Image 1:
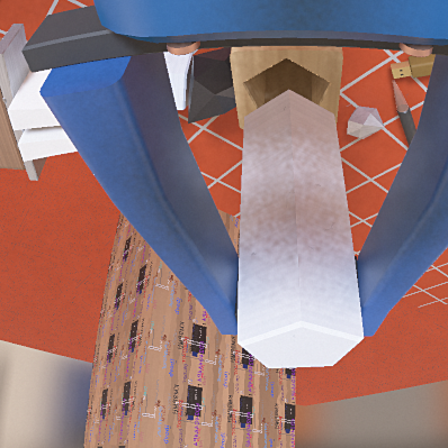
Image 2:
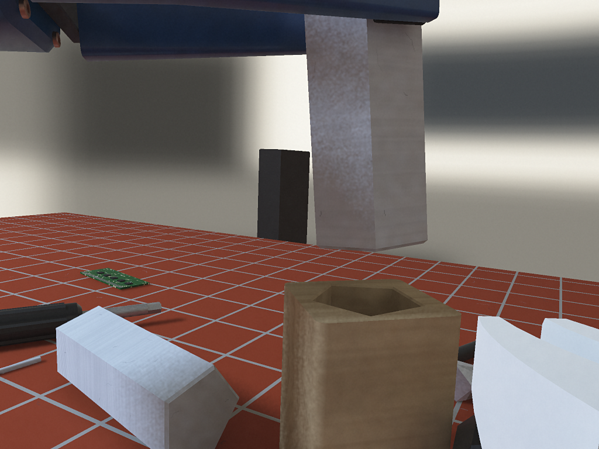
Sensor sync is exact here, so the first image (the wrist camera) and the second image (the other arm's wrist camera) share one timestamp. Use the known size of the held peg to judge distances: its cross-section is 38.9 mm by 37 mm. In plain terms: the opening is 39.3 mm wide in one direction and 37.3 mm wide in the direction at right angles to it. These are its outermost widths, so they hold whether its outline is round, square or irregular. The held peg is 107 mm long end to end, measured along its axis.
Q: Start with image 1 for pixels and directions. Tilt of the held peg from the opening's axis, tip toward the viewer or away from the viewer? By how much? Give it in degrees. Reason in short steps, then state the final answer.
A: Tip at (289, 123)
50 mm back along its center line: (293, 209)
If it were straight, that would be at (287, 215)
The difference has a component of 6.0 px toward the viewer
At about 1.45 px/mm, that's 6.0 / 1.45 = 4.1 mm
Its tail end leans asin(4.1 / 50) = 5° that way, so its tip points away from the viewer
Answer: 5 deg away
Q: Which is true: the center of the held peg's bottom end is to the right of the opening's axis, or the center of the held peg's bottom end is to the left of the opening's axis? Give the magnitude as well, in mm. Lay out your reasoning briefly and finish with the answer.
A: Tip at (289, 123), opening at (287, 92)
Gap along the axis ≈ 19.9 mm
Pushed straight in, it lands at (290, 95)
Its miss has a component of 3.2 px to the right
Scale that way ≈ 2.14 px/mm
Offset = 3.2 / 2.14 = 1.5 mm
Answer: 1.5 mm right
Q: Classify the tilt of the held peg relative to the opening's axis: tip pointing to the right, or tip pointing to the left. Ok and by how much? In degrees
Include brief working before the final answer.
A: Tip at (289, 123)
50 mm back along its center line: (293, 209)
If it were straight, that would be at (287, 215)
The difference has a component of 6.3 px to the right
At about 2.63 px/mm, that's 6.3 / 2.63 = 2.4 mm
Its tail end leans asin(2.4 / 50) = 3° that way, so its tip points to the left
Answer: 3 deg left
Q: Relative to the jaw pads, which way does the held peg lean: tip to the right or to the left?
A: left
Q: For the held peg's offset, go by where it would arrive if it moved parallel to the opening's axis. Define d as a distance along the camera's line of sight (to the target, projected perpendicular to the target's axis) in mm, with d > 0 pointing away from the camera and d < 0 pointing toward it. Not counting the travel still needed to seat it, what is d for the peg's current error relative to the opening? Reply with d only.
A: 1.3
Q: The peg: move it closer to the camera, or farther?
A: Closer
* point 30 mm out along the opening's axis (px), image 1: (285, 137)
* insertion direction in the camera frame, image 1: [0.01, -0.93, 0.36]
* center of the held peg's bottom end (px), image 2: (370, 243)
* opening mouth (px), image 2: (365, 297)
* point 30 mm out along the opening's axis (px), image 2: (369, 216)
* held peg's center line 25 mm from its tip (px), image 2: (367, 174)
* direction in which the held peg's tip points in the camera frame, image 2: [0.06, 0.99, 0.10]
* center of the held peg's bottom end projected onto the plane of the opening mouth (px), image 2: (367, 296)
